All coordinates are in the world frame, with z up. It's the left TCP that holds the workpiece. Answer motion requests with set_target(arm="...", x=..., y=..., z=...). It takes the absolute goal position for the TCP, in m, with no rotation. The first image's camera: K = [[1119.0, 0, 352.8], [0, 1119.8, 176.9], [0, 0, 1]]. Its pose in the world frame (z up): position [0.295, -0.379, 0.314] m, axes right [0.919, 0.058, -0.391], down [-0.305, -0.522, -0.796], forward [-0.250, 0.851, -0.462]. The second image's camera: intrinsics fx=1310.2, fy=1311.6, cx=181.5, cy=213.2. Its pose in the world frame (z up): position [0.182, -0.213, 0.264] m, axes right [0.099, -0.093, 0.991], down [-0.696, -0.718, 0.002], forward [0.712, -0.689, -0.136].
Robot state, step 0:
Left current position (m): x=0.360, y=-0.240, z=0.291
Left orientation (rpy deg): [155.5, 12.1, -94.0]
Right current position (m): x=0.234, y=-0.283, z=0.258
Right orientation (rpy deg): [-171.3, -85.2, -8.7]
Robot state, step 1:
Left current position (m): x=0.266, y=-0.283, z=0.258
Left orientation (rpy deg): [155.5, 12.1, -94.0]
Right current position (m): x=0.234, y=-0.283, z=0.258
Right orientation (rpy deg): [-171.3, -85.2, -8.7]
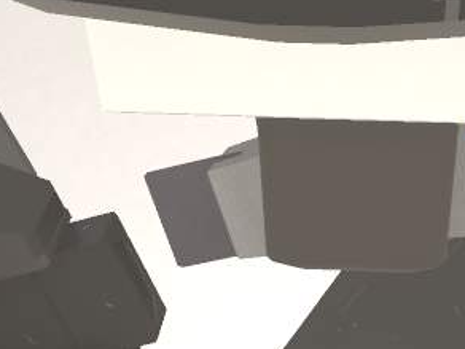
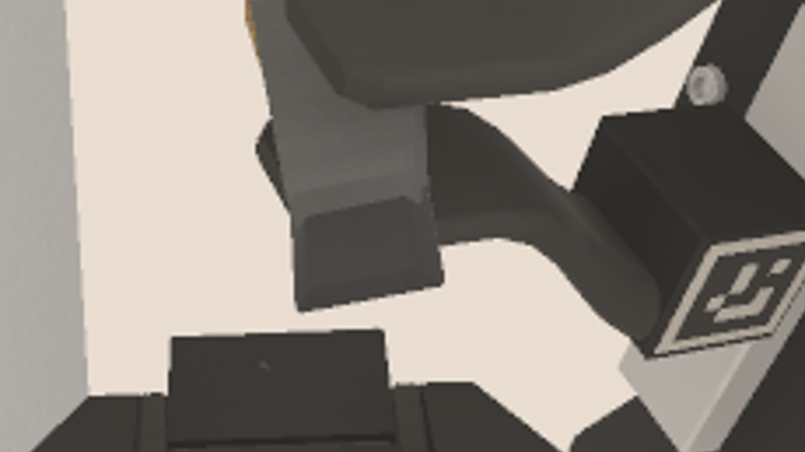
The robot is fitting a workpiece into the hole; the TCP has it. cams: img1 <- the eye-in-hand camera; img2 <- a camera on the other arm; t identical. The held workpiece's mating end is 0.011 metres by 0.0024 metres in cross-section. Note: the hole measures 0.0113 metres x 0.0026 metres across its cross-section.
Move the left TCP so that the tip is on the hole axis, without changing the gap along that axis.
set_target(arm="left", x=0.265, y=-0.283, z=0.251)
